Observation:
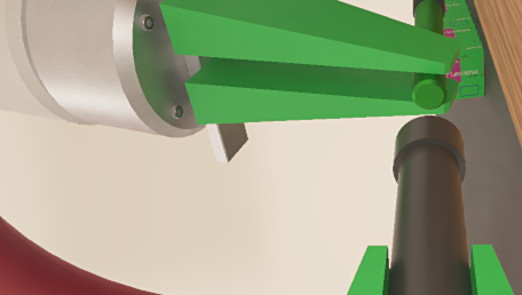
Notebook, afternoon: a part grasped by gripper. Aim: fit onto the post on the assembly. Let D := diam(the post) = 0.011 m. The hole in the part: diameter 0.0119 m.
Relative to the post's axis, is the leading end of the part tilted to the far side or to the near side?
Far side
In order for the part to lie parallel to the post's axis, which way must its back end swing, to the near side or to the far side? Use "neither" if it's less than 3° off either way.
Far side
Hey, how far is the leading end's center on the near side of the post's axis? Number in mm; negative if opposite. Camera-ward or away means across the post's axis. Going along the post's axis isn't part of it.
4
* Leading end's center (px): [429, 145]
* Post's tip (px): [429, 96]
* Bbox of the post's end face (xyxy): [415, 83, 443, 108]
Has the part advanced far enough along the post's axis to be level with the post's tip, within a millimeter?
No
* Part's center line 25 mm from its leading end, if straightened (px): [429, 208]
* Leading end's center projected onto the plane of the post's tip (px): [428, 85]
